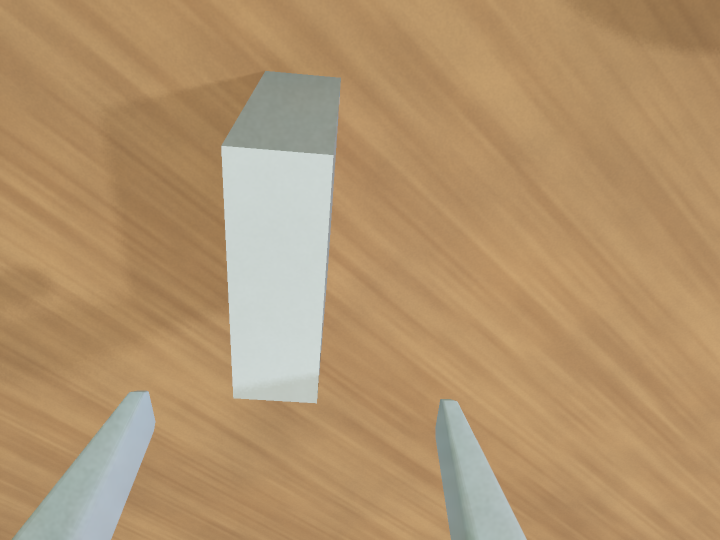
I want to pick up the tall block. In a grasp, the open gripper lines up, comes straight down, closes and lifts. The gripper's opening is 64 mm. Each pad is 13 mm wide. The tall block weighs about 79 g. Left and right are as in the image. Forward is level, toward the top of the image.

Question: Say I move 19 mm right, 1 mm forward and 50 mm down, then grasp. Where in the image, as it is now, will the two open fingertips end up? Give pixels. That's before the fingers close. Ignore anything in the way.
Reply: [266, 277] and [479, 285]

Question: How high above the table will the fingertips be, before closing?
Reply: 24 mm

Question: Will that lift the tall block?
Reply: No

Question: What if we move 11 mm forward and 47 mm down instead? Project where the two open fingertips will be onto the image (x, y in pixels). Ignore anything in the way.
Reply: [196, 254] and [420, 262]

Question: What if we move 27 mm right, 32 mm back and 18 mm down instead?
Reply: [289, 440] and [514, 446]

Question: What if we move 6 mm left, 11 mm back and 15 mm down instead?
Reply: [153, 393] and [402, 400]

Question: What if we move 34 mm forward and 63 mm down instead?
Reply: [196, 159] and [419, 168]

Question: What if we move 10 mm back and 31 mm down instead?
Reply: [194, 349] and [421, 356]
